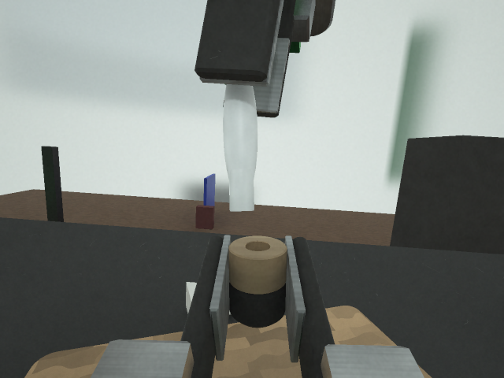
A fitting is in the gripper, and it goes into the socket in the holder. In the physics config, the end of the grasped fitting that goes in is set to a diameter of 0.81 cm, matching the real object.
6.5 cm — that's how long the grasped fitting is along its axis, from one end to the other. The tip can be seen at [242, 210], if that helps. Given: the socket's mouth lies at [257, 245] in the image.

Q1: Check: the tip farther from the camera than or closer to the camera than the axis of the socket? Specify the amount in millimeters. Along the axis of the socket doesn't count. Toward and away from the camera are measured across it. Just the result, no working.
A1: 1 mm farther
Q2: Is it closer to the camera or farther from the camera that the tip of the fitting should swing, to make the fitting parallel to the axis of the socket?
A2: farther
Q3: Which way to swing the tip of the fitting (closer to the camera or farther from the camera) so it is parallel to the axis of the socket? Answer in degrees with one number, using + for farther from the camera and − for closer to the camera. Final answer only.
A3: 13
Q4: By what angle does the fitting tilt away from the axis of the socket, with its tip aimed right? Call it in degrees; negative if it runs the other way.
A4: 1
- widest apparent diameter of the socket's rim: 25 px
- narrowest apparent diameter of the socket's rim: 10 px
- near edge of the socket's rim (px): [258, 250]
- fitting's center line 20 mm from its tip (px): [240, 150]
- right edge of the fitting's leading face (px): [253, 210]
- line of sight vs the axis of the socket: 68 degrees
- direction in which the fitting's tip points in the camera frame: [0.02, 1.00, -0.07]
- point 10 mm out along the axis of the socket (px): [257, 216]
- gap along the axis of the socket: 11 mm
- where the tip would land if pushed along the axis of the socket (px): [242, 243]
